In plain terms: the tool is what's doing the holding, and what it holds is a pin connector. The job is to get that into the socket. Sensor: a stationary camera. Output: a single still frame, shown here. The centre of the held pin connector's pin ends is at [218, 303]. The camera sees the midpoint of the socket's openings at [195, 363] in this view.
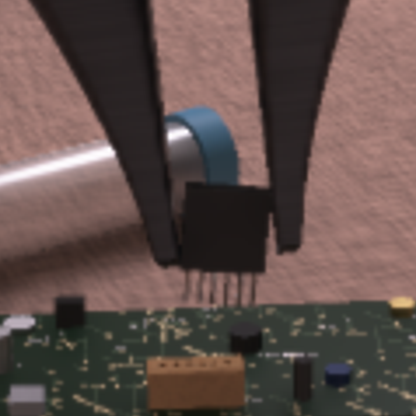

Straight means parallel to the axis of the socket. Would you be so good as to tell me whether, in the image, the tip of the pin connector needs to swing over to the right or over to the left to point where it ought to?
It needs to swing 6° over to the right.

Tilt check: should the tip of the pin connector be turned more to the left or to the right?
right

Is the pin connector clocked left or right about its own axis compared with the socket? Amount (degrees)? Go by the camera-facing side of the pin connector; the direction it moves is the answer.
0°
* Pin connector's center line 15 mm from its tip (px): [225, 231]
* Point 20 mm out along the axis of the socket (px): [192, 270]
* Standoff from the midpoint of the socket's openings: 12 mm
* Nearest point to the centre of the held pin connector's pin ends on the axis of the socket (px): [193, 306]
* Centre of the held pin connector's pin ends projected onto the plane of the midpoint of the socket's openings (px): [220, 361]
